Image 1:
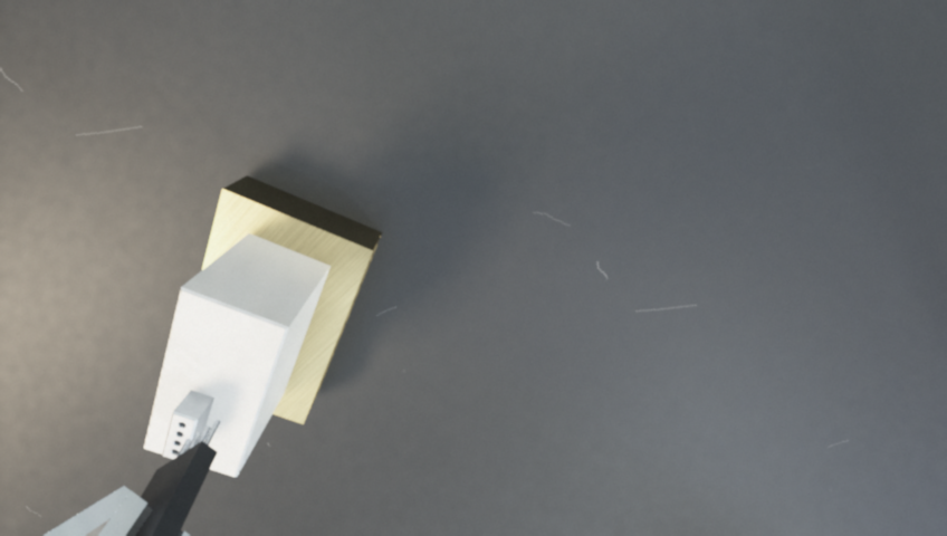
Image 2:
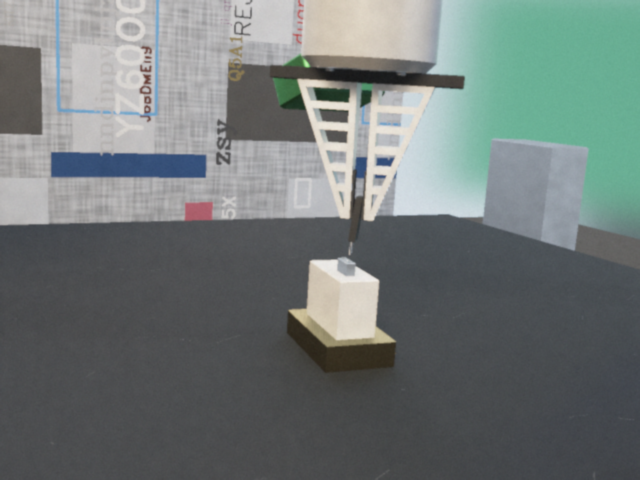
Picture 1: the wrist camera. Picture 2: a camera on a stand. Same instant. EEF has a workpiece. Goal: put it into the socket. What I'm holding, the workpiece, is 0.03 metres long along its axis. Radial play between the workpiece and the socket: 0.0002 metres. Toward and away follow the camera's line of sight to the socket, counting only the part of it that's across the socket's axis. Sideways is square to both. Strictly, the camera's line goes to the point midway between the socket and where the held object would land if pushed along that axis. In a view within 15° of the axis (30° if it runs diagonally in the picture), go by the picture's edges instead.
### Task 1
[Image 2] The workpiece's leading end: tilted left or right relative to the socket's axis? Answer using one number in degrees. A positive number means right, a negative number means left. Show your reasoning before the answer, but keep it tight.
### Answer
Leading end at [350, 253]
20 mm back along its center line: [357, 215]
If it were straight, that would be at [353, 214]
The difference has a component of 4.1 px right
At about 1.98 px/mm, that's 4.1 / 1.98 = 2.1 mm
Its back end leans asin(2.1 / 20) = 6° that way, so its leading end points left
=> -6

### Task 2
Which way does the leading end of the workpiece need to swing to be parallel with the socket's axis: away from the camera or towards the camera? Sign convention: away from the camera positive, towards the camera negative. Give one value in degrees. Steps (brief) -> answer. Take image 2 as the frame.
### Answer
If it were straight, the workpiece would be seen about 78° from end-on
It's seen about 80° from end-on
Its back end leans 80 - 78 = 2° away from the camera, so its leading end points towards the camera
=> 2

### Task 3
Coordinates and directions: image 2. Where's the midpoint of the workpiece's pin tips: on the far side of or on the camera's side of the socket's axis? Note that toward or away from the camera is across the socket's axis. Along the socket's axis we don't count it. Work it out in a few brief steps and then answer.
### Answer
Image 2: leading end at [350, 253], socket at [346, 260]
Image 1: leading end at [203, 431], socket at [178, 438]
Let g be the gap along the axis, d the offset away from image 2's camera, and s the offset to the right in image 2
s ≈ 1.6 mm
In image 2 it looks 3.6 mm out along the axis: 0.97 g + 0.22 d = 3.6
In image 1 it looks -3.1 mm out along the axis: 0.78 g - 0.62 d + 0.09 s = -3.1
Solving: g = 2.0 mm, d = 7.7 mm
=> far side

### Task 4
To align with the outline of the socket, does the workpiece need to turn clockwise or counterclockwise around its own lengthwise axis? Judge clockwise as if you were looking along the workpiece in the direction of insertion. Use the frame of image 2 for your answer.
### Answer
counterclockwise
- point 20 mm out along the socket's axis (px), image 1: [108, 529]
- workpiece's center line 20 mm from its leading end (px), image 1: [151, 528]
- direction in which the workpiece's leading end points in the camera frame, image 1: [-0.09, -0.46, 0.88]
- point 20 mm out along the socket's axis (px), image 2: [349, 221]
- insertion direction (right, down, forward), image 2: [-0.06, 0.98, 0.21]
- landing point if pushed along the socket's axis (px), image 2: [350, 257]
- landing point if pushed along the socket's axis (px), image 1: [208, 423]
